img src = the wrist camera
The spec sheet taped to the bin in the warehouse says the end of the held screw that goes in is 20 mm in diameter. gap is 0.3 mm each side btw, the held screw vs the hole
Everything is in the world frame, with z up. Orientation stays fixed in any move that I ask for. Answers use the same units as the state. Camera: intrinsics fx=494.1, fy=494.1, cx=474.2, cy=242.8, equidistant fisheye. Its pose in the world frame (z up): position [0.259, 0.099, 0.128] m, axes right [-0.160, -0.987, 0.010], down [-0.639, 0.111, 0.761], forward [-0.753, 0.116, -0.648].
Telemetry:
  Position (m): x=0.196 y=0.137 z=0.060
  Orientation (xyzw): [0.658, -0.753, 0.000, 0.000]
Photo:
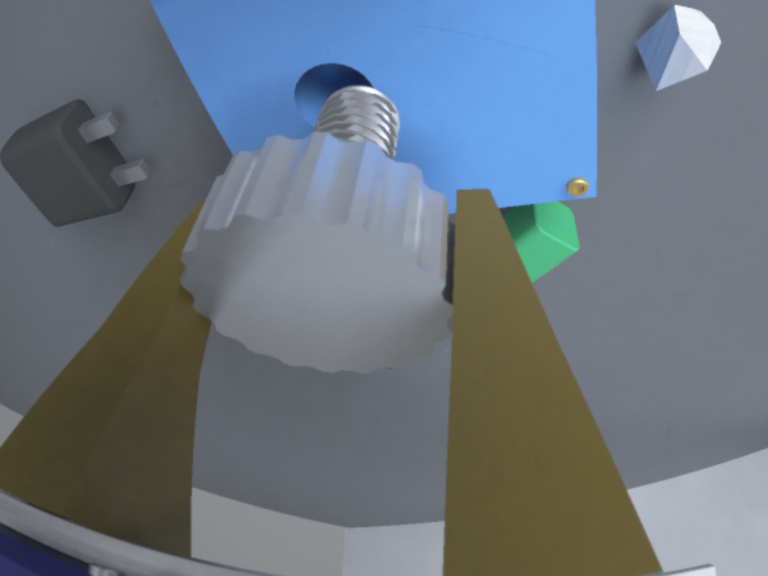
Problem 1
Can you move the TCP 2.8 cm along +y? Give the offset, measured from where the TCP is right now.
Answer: x=0.000 y=0.028 z=0.000
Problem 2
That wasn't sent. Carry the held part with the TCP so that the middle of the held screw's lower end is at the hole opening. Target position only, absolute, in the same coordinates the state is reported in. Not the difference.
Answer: x=0.202 y=0.142 z=0.059
